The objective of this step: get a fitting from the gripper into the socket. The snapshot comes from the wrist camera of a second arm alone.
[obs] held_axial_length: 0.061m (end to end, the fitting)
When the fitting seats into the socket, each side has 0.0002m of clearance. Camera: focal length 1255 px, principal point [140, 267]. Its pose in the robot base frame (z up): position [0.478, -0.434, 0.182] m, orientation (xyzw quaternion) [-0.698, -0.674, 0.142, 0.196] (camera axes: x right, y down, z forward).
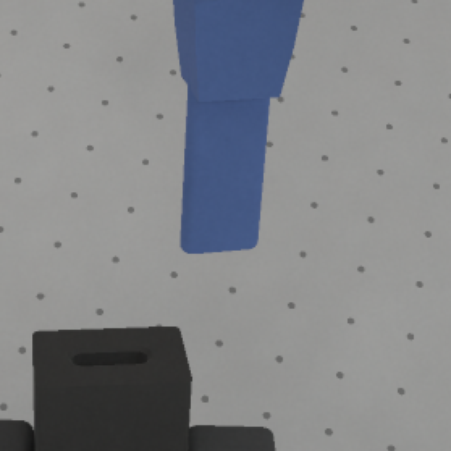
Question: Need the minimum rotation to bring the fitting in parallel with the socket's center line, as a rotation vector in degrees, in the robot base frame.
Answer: [0, 0, 0]
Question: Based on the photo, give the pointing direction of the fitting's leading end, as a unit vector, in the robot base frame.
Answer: [0.54, 0.00, -0.84]
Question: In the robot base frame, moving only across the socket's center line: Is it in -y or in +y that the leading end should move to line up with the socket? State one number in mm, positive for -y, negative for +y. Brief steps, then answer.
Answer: Move right ≈ -10.7 mm, along [0.10, 0.99, 0.06]
Move away from the camera ≈ 5.0 mm, along [-0.84, 0.12, -0.53]
y: -10.7 × 0.99 + 5.0 × 0.12 = -10.0 mm
Final answer: 10.0
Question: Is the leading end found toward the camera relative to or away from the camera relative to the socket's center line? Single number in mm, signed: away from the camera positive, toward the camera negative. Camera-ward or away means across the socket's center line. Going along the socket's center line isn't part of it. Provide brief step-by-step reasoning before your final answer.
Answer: Leading end at [218, 246], socket at [110, 355]
Gap along the axis ≈ 16.7 mm
Pushed straight in, it lands at [209, 387]
Its miss has a component of 27.0 px toward the camera
Scale that way ≈ 5.35 px/mm
Offset = 27.0 / 5.35 = 5.0 mm
Final answer: -5.0
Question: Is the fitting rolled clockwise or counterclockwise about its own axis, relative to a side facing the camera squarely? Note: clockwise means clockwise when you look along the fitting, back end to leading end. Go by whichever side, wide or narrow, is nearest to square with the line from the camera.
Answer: counterclockwise
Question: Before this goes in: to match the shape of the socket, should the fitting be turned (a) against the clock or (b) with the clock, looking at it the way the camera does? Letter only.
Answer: b
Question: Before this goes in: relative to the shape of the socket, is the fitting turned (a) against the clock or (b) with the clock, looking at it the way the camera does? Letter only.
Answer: a
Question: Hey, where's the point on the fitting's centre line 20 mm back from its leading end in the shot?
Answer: [232, 51]
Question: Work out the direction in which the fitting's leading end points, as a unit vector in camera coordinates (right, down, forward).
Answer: [-0.03, 0.87, 0.50]
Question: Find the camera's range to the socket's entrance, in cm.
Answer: 13.6 cm
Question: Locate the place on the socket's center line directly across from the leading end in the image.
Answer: [112, 218]
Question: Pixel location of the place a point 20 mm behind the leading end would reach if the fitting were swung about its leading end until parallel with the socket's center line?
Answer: [232, 51]
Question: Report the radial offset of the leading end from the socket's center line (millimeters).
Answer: 11.8 mm
